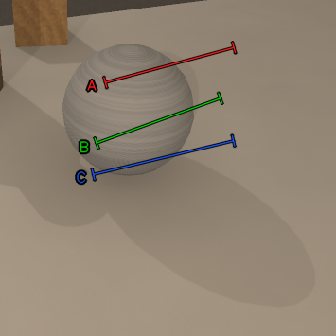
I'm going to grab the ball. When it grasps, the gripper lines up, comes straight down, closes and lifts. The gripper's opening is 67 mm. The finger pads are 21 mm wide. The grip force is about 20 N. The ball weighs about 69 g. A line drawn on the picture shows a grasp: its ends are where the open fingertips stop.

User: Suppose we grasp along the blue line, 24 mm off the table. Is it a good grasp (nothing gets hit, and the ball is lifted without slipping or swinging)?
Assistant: No.
